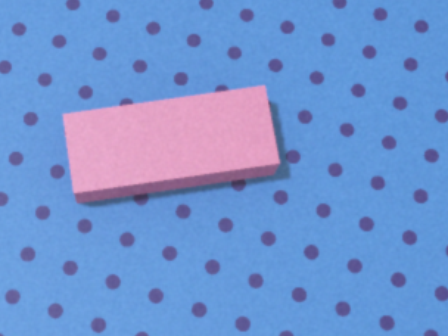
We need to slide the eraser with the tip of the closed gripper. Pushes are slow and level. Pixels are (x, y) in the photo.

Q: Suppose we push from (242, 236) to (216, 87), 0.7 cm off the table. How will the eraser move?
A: It slides, and turns counterclockwise by about 50° (seen from above).
